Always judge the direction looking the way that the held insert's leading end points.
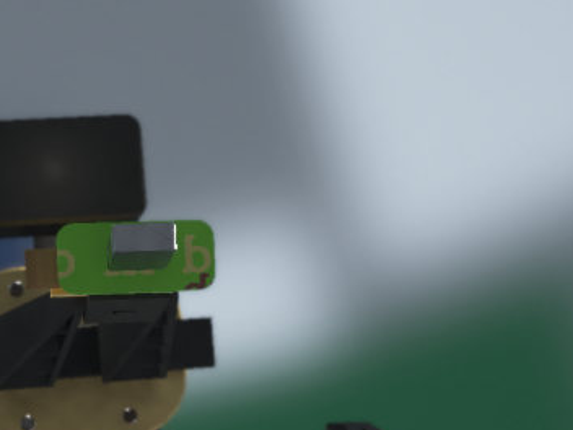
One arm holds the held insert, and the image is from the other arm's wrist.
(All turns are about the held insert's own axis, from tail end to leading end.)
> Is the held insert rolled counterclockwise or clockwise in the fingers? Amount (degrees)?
Counterclockwise, 2°
